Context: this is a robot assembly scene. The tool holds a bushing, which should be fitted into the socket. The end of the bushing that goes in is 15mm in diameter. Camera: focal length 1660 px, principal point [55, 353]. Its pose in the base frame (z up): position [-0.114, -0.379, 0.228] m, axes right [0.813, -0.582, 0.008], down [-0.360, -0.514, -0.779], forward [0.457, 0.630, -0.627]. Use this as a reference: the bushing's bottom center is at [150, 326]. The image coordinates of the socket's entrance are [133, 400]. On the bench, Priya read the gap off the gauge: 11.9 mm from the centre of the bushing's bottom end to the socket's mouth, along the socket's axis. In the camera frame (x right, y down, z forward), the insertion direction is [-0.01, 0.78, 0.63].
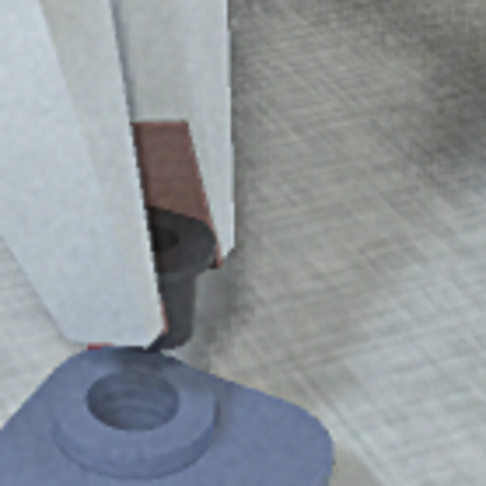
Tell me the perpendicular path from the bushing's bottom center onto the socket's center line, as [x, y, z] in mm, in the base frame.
[-5.2, -2.7, 0.0]

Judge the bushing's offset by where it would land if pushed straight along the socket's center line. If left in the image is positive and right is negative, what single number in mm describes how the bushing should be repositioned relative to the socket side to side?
+2 mm

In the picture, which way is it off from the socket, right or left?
right

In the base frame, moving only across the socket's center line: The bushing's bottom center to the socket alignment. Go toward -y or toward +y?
-y

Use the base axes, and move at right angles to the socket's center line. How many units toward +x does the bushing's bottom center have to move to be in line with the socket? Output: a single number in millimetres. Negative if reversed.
-5

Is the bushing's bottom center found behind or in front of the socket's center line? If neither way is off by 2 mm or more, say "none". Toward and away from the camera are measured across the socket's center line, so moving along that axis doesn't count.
behind

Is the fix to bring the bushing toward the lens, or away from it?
Toward the lens, 5 mm.

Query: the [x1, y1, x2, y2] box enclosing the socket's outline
[86, 370, 180, 431]

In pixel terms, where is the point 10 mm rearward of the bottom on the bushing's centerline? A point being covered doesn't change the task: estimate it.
[151, 276]

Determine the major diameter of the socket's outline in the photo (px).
94

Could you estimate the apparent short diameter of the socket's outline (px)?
61

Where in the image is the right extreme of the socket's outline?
[180, 402]

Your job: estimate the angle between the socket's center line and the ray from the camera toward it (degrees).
50

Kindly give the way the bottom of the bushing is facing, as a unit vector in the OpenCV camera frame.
[0.01, 0.81, 0.59]

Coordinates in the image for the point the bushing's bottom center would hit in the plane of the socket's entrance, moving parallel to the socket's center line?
[147, 380]
